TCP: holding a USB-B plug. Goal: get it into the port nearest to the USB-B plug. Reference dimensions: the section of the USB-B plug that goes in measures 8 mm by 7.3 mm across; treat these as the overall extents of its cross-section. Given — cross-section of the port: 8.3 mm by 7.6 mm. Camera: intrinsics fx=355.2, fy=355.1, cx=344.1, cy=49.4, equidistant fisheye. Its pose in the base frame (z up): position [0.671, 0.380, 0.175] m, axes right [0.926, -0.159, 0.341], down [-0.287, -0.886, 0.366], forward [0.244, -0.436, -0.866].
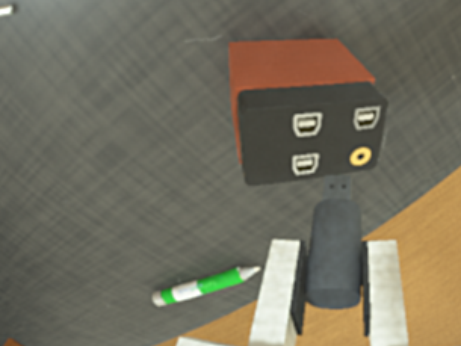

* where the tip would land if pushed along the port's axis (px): [309, 124]
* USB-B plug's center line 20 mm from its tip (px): [336, 231]
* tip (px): [338, 183]

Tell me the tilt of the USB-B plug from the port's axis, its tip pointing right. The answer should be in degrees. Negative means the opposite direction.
+18

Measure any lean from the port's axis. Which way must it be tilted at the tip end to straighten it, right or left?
left

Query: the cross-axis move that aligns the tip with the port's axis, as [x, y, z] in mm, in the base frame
[-0.8, 0.3, 0.0]

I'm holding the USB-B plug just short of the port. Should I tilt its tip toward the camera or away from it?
Toward the camera.

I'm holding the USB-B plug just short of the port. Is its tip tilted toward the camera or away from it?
Away from the camera.
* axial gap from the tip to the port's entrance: 34 mm
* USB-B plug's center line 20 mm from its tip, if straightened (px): [363, 231]
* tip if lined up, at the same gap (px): [336, 183]

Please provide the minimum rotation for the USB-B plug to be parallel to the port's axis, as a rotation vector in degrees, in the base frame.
[8, 20, 0]
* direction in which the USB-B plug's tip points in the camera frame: [0.02, -0.31, 0.95]

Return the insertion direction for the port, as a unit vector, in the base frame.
[0.00, 0.00, -1.00]
